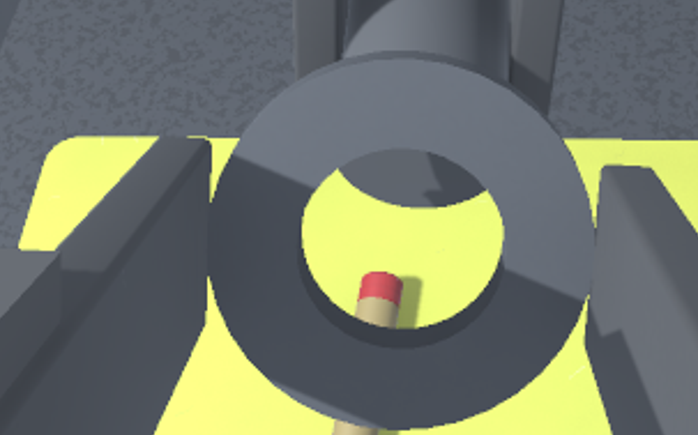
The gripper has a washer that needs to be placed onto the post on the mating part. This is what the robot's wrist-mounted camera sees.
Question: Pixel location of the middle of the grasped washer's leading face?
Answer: (402, 233)
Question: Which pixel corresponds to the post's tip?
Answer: (419, 151)
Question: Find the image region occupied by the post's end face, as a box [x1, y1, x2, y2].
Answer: [331, 88, 508, 208]
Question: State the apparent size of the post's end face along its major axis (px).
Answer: 177 px
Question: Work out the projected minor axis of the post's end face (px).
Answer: 119 px
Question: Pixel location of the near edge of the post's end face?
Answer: (424, 88)
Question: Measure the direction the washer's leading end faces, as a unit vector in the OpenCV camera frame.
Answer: [-0.03, -0.20, 0.98]
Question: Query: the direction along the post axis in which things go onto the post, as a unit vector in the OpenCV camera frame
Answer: [0.02, -0.71, 0.71]
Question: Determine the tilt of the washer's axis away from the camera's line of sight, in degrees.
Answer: 17°
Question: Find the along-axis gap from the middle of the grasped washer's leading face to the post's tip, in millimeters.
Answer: 15.4 mm
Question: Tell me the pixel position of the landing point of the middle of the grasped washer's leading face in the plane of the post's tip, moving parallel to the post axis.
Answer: (410, 131)
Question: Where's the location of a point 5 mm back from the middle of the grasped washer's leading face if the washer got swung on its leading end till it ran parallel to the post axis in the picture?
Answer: (400, 270)
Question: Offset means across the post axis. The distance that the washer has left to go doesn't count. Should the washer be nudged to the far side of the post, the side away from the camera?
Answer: Yes
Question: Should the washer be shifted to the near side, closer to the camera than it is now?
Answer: No
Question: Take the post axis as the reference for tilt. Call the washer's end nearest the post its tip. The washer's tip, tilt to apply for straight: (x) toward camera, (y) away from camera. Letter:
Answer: x
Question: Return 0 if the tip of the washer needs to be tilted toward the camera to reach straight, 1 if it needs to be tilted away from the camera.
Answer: 0
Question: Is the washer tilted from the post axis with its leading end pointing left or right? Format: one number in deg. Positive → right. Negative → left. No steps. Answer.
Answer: 0
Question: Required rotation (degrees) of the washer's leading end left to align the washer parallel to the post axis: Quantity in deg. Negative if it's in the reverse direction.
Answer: 0
